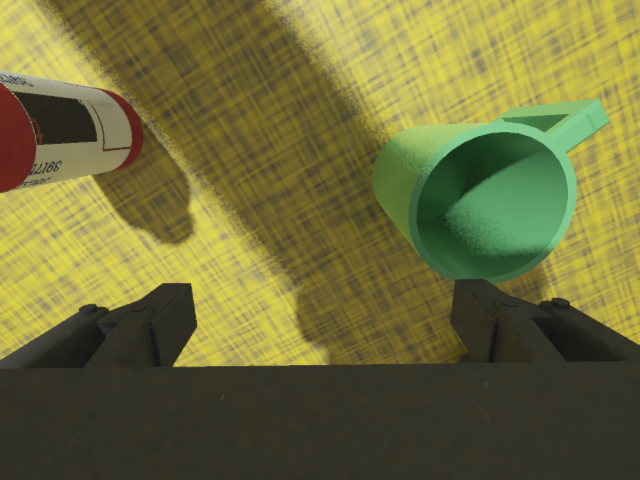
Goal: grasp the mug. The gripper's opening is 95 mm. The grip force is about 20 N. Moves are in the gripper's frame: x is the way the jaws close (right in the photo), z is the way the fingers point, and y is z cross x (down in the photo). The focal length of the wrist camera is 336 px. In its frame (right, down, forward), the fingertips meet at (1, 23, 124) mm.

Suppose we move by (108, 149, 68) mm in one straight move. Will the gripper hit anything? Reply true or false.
false

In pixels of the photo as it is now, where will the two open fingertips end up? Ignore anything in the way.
(411, 444) and (547, 442)

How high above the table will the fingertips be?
62 mm

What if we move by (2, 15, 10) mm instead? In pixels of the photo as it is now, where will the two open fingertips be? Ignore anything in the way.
(213, 326) and (444, 323)

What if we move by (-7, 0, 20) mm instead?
(196, 281) and (418, 278)
